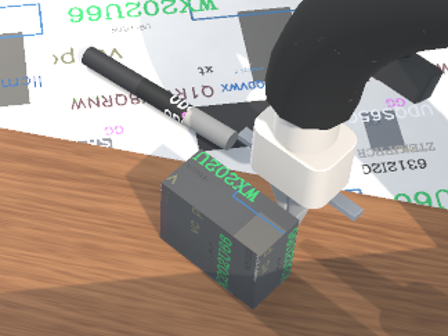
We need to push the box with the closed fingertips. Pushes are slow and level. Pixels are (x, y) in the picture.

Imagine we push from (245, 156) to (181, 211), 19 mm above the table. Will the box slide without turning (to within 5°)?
No.
